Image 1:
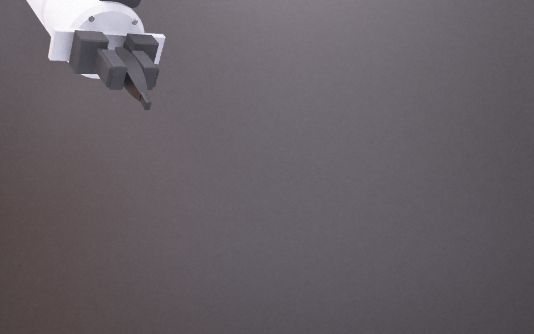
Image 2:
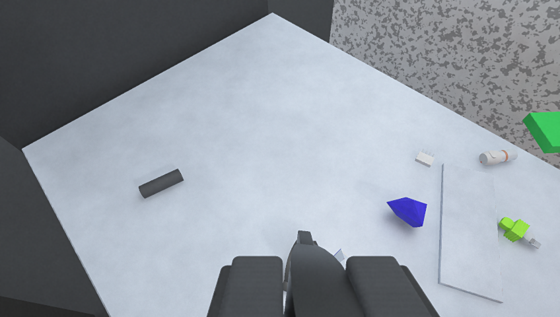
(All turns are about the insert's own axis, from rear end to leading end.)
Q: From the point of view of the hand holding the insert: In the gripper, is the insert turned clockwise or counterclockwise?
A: Clockwise

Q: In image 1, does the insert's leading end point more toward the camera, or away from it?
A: Toward

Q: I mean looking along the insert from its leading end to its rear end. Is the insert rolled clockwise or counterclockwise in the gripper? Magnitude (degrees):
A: Counterclockwise, 7°

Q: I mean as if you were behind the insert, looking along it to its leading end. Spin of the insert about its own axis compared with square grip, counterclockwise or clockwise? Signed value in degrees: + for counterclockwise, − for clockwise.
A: -7

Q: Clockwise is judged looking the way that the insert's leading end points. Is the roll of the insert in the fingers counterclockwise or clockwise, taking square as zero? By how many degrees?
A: Clockwise, 7°
